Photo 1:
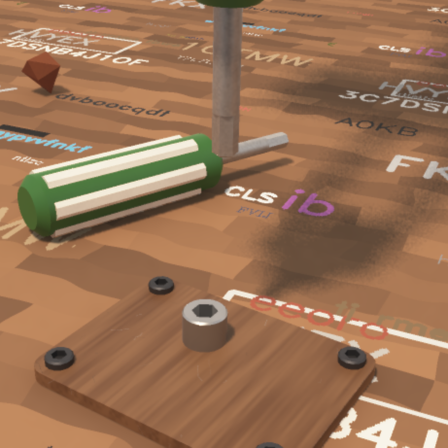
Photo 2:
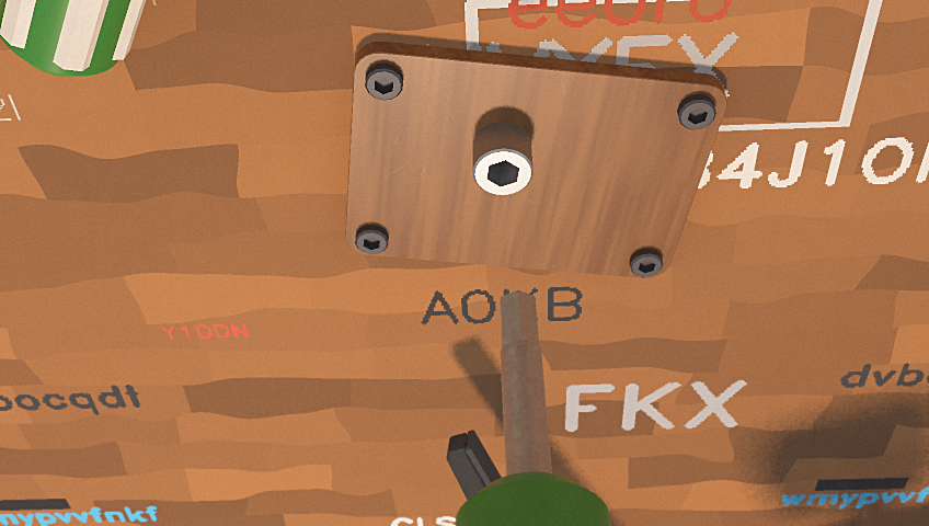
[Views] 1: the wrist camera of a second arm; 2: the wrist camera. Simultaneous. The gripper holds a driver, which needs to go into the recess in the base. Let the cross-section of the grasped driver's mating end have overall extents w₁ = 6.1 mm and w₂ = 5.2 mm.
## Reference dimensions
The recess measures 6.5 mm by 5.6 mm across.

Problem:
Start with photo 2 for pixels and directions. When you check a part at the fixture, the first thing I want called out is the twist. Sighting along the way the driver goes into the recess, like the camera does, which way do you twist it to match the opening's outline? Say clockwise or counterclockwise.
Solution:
clockwise
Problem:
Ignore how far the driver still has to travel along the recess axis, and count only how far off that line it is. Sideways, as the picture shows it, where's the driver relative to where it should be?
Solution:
Too far right
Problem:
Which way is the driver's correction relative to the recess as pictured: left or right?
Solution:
Left
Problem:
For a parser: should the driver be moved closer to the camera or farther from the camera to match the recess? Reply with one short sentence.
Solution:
It should be moved farther from the camera.
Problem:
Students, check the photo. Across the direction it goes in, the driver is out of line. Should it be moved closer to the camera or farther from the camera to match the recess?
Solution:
Farther
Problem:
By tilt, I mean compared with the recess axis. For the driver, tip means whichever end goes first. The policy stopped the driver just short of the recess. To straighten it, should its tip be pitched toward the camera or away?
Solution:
Its tip should be pitched away from the camera.
